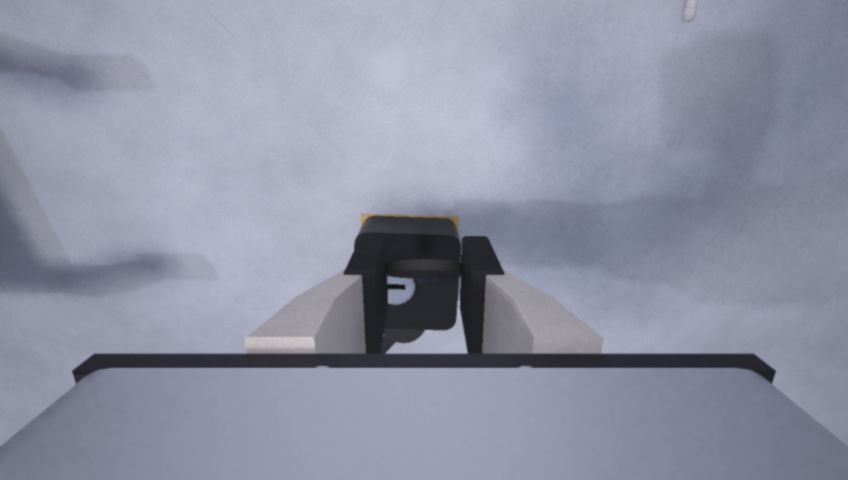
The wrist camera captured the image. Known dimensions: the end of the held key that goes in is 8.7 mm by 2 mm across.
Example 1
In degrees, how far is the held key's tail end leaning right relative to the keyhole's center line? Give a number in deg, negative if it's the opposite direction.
-3
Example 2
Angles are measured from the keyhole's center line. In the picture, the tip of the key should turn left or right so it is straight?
left
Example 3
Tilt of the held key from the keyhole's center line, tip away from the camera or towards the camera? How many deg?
Away, 29°
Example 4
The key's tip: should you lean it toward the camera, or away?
toward
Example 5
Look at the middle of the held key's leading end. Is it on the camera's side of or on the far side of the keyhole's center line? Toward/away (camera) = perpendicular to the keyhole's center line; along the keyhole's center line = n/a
Camera's side
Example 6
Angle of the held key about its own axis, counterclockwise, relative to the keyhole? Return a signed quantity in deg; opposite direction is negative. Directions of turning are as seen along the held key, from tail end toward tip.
2
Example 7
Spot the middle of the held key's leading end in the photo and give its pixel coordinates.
(424, 281)
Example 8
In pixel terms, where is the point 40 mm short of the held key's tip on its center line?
(423, 268)
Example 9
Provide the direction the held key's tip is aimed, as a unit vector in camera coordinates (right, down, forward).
[0.01, 0.19, 0.98]
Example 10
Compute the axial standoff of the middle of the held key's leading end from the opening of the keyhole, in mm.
8 mm
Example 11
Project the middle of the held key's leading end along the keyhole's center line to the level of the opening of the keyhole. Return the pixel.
(424, 273)
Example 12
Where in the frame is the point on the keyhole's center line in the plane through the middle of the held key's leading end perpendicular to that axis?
(393, 294)
